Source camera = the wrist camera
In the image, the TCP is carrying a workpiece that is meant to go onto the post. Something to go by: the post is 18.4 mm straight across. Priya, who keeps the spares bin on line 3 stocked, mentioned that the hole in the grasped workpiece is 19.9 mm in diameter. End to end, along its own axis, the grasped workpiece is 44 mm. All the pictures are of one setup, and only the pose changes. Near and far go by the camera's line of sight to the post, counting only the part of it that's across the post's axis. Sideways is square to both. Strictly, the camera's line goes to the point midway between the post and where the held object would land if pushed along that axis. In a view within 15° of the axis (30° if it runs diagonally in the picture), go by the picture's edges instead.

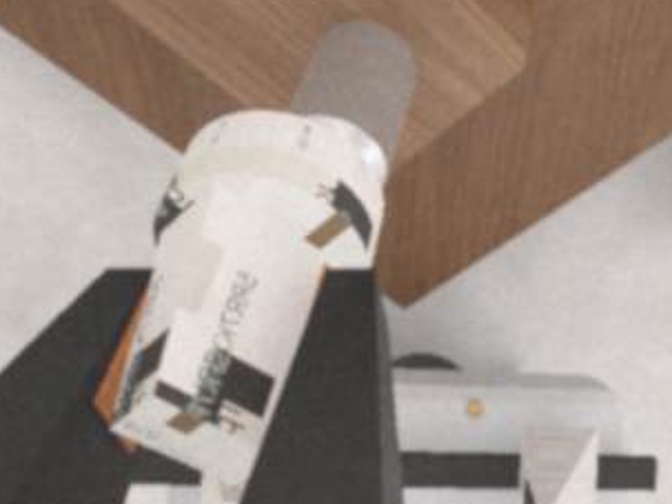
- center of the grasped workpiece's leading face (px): (286, 190)
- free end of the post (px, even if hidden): (327, 170)
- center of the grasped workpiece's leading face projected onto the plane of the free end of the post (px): (307, 141)

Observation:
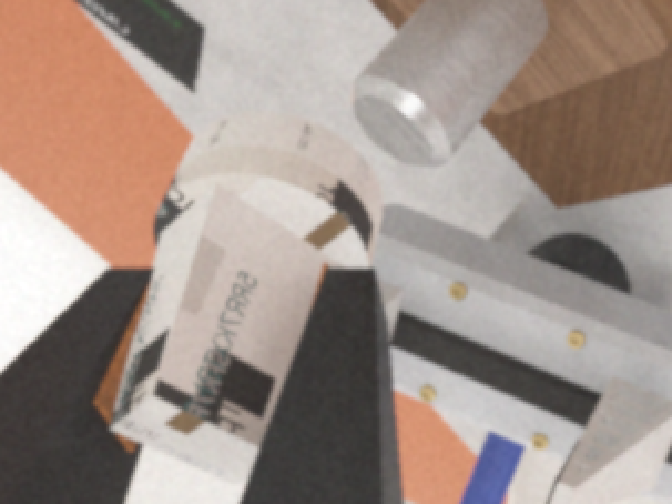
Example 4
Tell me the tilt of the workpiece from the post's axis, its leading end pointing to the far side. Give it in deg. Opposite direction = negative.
28.3
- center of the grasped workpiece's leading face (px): (286, 190)
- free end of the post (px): (392, 132)
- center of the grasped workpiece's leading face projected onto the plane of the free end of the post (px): (352, 115)

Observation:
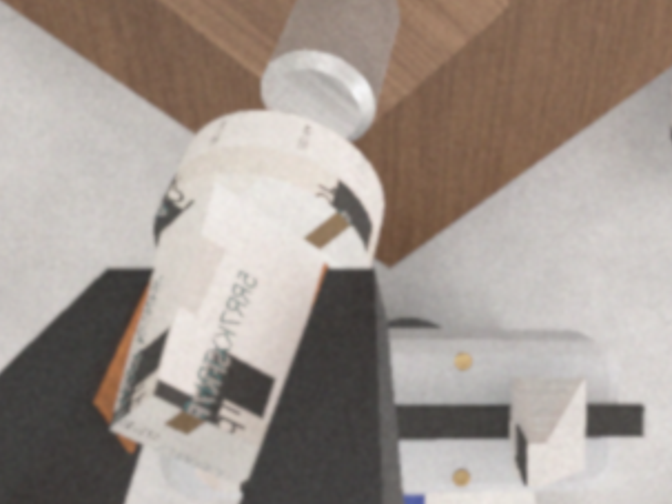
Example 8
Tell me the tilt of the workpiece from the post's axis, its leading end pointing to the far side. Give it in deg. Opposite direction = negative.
0.0
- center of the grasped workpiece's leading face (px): (286, 190)
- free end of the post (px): (316, 107)
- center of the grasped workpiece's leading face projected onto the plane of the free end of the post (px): (316, 107)

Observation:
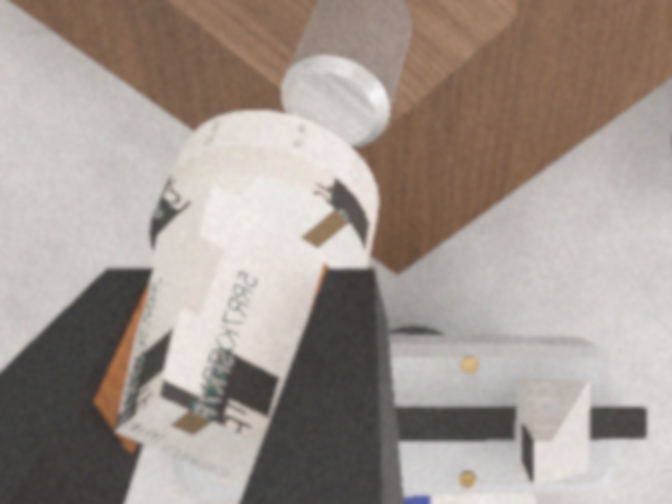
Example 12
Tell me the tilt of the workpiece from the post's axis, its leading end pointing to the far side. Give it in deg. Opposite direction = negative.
-0.5
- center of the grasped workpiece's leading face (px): (280, 190)
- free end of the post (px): (333, 110)
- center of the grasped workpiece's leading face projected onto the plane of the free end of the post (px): (317, 93)

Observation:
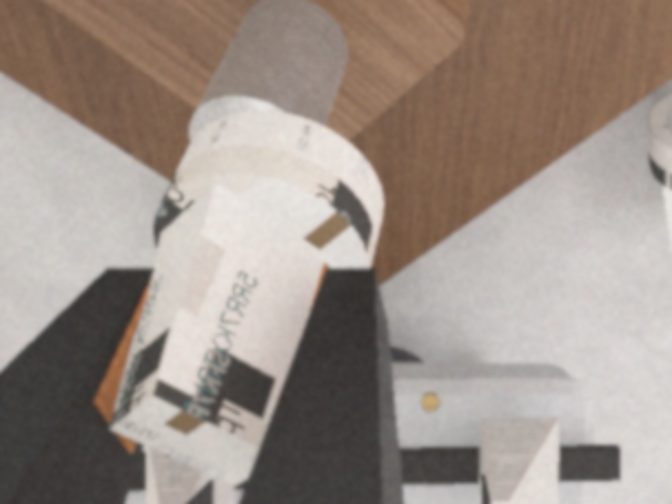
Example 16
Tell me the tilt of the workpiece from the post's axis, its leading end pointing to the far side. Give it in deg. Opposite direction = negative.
0.1
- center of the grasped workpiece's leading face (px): (286, 190)
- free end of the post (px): (248, 155)
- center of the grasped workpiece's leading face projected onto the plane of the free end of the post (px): (296, 161)

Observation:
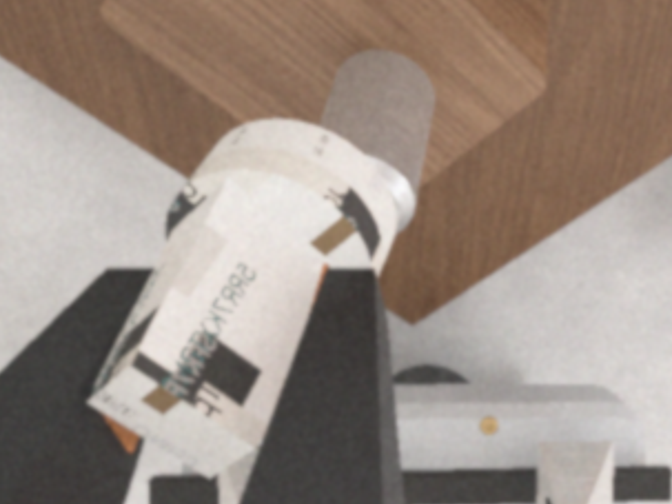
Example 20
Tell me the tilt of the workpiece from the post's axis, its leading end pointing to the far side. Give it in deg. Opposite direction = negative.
4.6
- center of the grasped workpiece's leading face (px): (302, 204)
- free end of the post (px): (355, 206)
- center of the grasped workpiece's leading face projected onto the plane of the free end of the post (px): (312, 173)

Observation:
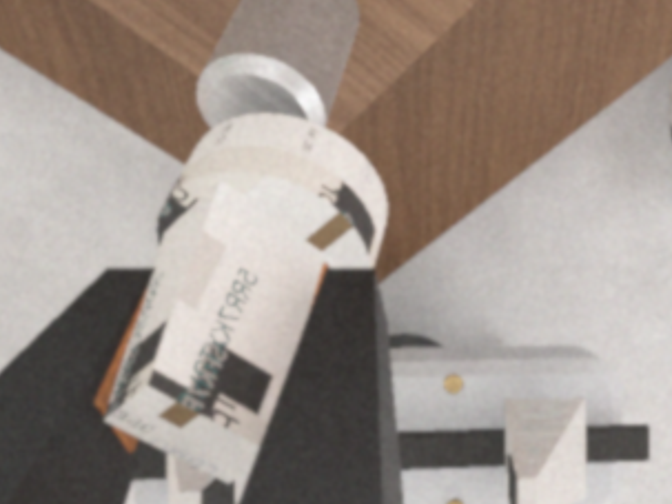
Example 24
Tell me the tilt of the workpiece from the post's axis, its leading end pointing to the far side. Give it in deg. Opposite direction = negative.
1.7
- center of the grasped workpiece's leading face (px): (291, 195)
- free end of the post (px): (258, 117)
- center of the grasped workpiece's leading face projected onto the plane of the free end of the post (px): (301, 163)

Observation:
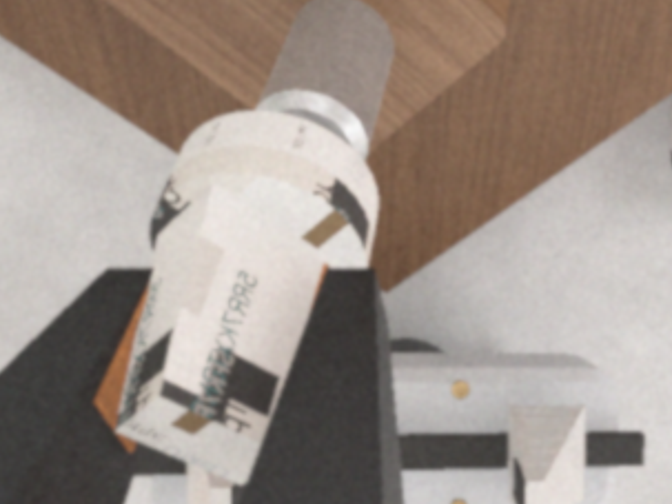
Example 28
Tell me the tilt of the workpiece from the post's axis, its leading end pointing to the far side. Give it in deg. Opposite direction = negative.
0.9
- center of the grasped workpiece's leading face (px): (280, 191)
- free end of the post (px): (307, 146)
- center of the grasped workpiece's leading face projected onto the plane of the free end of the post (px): (300, 135)
